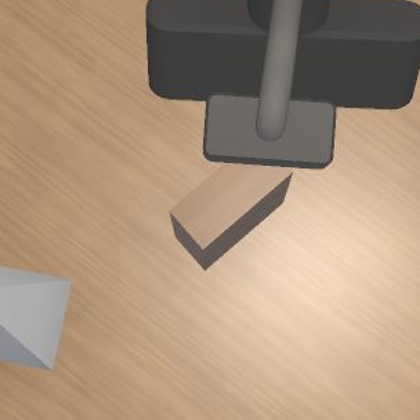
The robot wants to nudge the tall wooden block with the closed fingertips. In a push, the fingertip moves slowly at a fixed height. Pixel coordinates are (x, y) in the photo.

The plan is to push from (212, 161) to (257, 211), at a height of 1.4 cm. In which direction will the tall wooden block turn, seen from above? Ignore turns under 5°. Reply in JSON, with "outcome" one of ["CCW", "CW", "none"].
{"outcome": "CW"}
